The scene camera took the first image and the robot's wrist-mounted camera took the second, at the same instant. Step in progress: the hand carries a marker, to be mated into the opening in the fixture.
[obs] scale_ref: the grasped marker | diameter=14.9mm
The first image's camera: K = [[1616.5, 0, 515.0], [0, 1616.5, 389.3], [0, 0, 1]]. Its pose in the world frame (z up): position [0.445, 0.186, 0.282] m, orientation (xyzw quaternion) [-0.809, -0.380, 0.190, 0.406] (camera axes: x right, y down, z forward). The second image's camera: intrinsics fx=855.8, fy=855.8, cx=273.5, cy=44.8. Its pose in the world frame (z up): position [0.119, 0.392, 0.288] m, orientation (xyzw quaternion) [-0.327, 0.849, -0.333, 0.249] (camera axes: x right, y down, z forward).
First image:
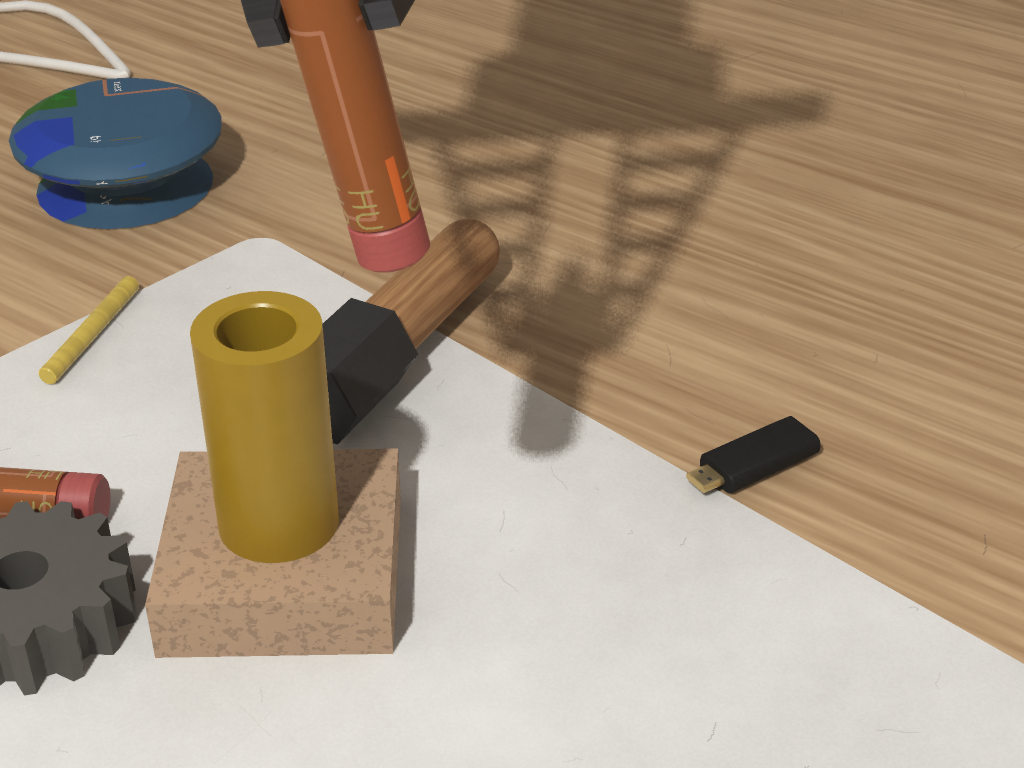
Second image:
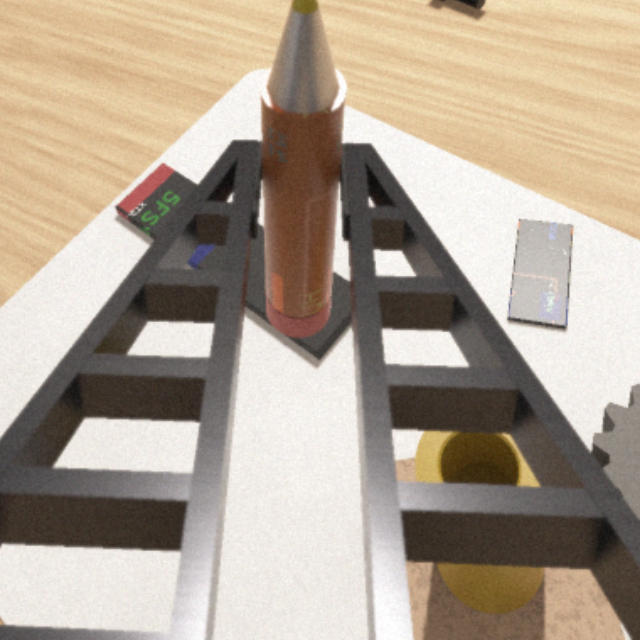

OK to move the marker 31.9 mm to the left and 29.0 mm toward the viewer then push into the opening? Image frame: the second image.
Not yet. That move goes the wrong way. Swing the marker's tail end 11° to the left and 2° away from the viewer, pivoting on its bottom. Shift the marker 31.9 mm to the right and 29.0 mm toward the viewer. Then slide it straight in.
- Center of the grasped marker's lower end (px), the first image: (394, 255)
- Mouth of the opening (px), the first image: (256, 326)
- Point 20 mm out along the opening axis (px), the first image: (247, 251)
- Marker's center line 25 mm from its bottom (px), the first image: (363, 143)
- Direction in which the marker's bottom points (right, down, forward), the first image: [0.20, 0.80, 0.57]
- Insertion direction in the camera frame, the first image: [0.00, 0.80, 0.60]
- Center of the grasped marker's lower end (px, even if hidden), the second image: (298, 310)
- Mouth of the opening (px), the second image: (478, 466)
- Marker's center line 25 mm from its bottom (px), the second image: (299, 248)
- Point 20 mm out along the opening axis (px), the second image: (474, 429)
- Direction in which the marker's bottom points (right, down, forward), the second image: [0.01, 0.73, 0.68]
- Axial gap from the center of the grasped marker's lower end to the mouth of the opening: 35.3 mm
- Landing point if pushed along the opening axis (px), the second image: (323, 381)
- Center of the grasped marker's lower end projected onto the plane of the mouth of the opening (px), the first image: (402, 396)
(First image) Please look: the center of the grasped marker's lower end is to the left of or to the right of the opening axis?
Right
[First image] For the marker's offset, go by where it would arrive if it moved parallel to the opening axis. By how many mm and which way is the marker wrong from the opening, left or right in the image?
30.3 mm right
